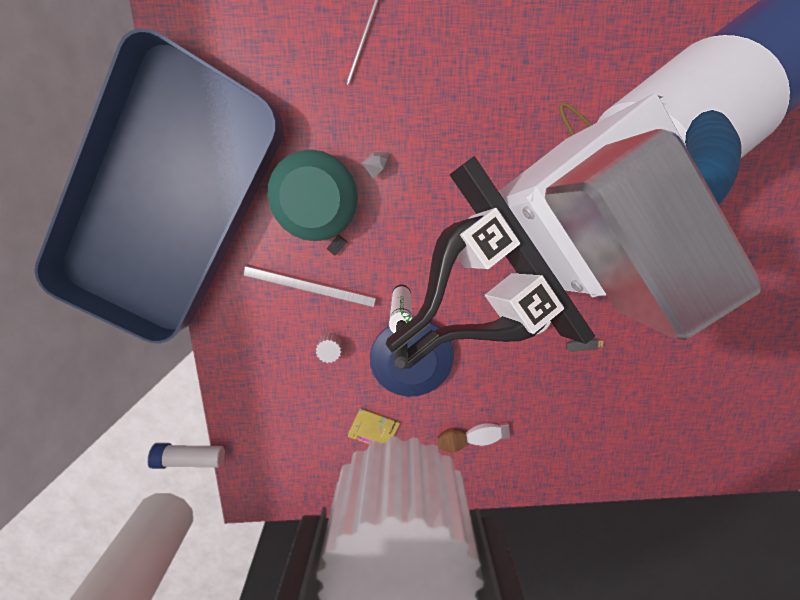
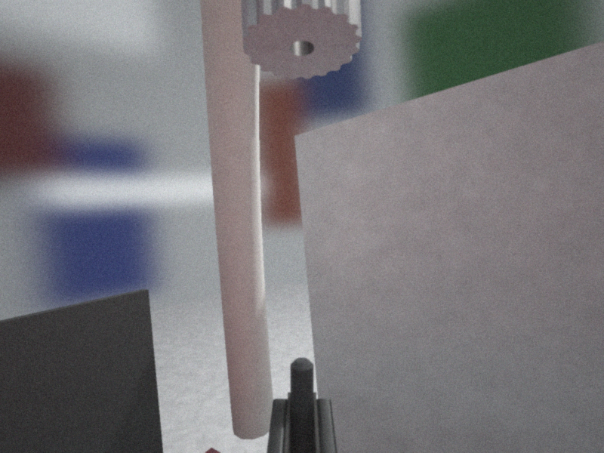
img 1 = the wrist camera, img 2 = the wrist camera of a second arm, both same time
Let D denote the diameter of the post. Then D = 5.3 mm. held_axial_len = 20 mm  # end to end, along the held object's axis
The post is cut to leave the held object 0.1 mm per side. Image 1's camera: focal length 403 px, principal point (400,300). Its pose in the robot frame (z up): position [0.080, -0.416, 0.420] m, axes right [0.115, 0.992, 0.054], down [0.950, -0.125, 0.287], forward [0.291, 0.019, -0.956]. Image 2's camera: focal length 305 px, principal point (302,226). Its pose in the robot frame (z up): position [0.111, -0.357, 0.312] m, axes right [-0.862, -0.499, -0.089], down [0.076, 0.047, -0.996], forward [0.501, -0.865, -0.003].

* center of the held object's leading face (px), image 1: (400,492)
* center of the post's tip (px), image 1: (401,364)
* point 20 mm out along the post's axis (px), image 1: (401,387)
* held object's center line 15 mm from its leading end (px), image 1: (399,555)
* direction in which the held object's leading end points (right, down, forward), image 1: [0.01, -0.27, 0.96]
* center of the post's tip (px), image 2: (301,360)
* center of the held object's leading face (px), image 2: (302,48)
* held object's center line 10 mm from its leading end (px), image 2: (300,5)
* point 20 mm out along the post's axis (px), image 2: (301,271)
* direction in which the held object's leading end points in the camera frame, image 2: [0.04, 1.00, -0.03]
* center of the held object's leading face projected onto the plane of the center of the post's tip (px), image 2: (302,360)
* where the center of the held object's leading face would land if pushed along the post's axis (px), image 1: (401,364)
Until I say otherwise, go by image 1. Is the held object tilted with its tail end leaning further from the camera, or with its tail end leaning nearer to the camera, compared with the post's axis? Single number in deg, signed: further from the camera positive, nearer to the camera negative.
3
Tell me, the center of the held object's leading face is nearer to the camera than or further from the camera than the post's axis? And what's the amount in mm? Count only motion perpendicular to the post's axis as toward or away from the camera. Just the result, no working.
0 mm
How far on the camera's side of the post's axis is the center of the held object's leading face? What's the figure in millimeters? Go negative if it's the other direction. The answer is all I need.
0
